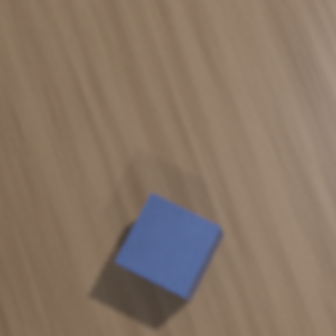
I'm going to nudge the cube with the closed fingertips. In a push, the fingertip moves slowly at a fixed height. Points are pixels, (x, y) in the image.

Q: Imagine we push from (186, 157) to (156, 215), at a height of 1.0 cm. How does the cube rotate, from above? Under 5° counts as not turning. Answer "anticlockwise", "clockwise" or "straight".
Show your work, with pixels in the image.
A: In the image, it goes mostly down.
The center of mass is at (171, 248).
The push's line passes left of the center of mass.
Pushing down, left of the center of mass, turns it counterclockwise.
Answer: anticlockwise
